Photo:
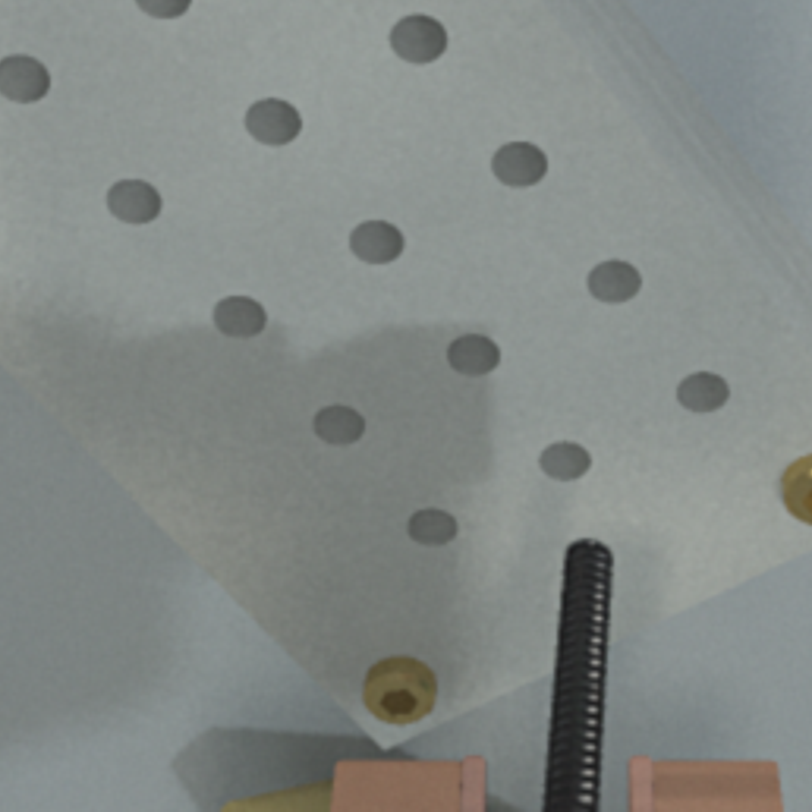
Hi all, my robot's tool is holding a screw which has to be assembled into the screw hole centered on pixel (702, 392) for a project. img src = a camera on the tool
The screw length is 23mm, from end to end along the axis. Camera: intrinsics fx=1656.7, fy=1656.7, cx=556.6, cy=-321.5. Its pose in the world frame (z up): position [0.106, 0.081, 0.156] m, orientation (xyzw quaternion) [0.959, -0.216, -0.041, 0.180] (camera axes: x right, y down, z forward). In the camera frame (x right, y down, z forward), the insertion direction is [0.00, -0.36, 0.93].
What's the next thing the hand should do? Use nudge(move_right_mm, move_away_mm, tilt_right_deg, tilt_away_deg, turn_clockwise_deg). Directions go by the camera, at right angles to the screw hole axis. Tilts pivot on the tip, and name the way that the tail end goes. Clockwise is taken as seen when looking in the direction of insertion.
nudge(8.0, 7.7, 5, -1, 0)

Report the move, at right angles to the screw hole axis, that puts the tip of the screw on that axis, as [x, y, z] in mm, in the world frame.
[4.7, -10.1, 0.0]

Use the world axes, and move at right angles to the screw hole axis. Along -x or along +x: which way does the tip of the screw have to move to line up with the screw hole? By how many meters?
+x, 0.0047 m

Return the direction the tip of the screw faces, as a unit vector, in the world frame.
[0.08, -0.01, -1.00]

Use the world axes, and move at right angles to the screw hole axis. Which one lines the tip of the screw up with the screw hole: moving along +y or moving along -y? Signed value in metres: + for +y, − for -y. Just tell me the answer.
-0.0101

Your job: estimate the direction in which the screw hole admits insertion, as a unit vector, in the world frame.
[0.00, 0.00, -1.00]

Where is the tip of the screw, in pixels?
(588, 554)

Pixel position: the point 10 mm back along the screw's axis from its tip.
(577, 718)

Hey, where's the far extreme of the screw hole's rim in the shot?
(703, 413)

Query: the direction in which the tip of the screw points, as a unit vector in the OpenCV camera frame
[0.08, -0.38, 0.92]

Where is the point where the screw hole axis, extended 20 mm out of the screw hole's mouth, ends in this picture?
(730, 647)

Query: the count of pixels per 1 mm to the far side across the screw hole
10.9

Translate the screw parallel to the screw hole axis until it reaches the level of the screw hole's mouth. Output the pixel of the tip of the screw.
(583, 313)

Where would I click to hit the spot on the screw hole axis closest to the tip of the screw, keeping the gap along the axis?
(729, 642)
